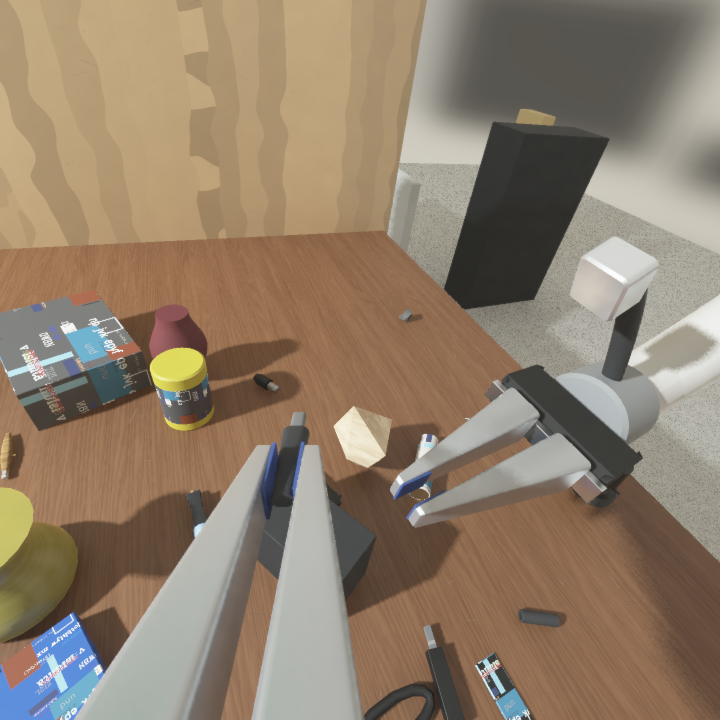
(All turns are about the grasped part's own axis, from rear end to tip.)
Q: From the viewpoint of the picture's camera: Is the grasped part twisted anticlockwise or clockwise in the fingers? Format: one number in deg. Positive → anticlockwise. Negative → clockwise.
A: 1
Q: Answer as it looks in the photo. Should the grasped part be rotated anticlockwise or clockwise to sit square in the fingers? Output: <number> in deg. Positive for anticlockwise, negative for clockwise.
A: -1
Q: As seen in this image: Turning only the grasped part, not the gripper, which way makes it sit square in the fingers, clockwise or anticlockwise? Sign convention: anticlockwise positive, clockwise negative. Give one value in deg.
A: -1
